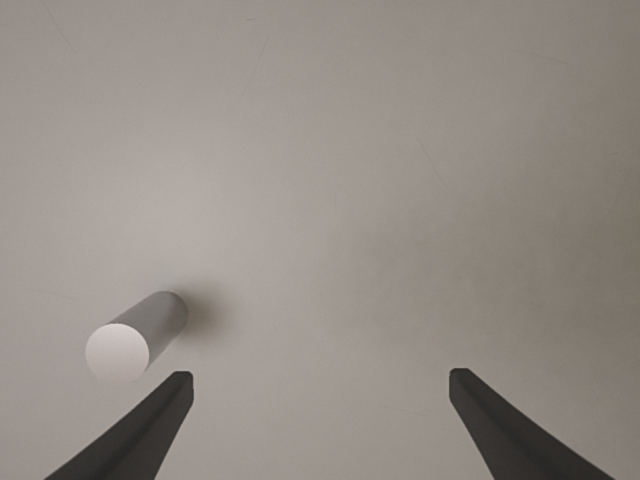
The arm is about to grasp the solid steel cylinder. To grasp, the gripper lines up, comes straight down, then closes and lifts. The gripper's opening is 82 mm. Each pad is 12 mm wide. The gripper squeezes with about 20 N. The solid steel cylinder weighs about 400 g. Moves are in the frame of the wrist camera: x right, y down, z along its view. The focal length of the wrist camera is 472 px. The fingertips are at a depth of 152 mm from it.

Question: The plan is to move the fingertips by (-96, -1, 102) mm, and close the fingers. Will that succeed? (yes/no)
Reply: yes

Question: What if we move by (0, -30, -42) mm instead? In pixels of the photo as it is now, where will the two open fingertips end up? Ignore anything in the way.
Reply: (145, 312) and (497, 308)

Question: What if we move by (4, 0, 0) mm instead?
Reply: (206, 387) and (462, 384)

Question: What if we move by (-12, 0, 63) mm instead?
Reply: (204, 344) and (385, 342)

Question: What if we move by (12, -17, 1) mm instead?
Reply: (230, 332) and (483, 329)

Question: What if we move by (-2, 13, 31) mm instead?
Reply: (211, 394) and (423, 392)

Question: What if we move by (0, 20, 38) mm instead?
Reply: (218, 408) and (423, 406)

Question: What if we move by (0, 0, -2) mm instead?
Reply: (191, 389) and (450, 386)

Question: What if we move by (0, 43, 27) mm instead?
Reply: (212, 479) and (429, 476)
